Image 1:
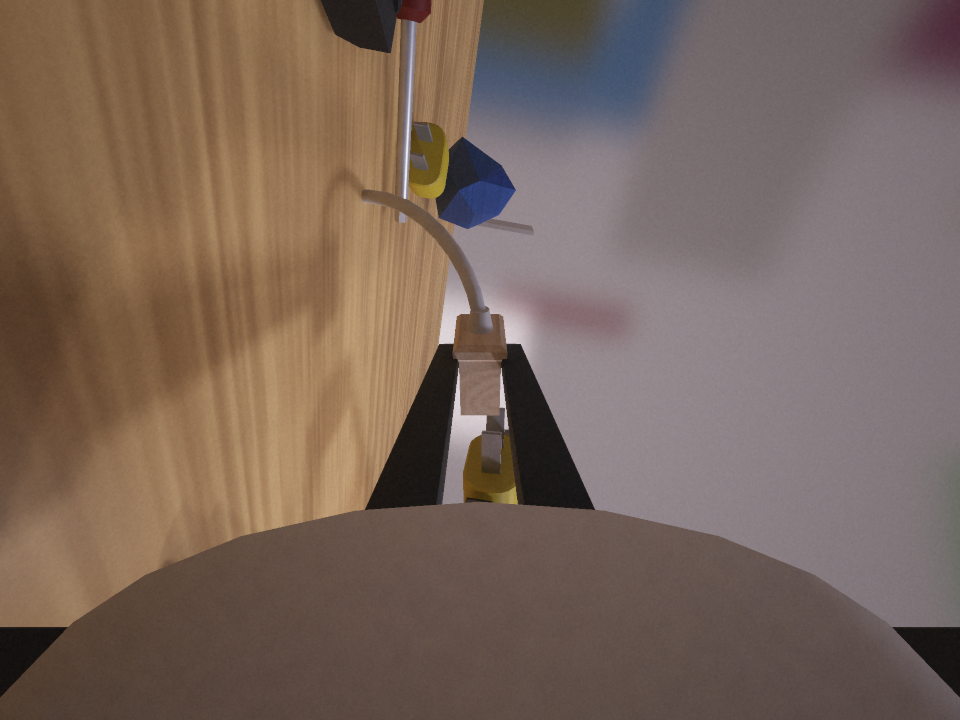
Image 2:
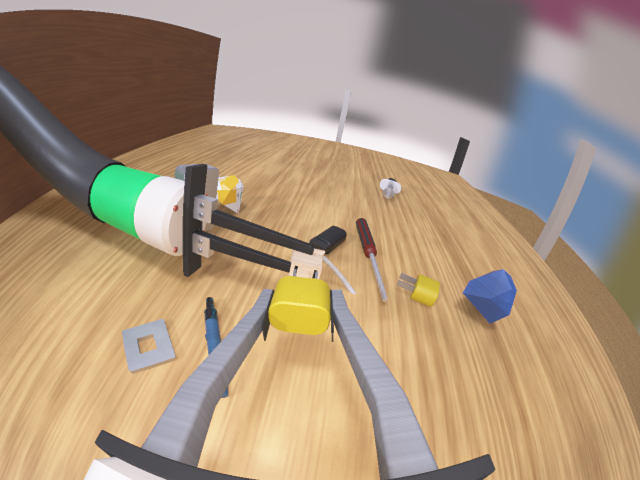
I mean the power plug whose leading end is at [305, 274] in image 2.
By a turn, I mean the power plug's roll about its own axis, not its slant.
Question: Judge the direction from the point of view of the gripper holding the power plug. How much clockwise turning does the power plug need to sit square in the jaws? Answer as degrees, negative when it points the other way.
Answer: -6.5
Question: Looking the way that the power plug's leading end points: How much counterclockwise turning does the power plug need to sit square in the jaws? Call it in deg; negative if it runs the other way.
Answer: +6.5
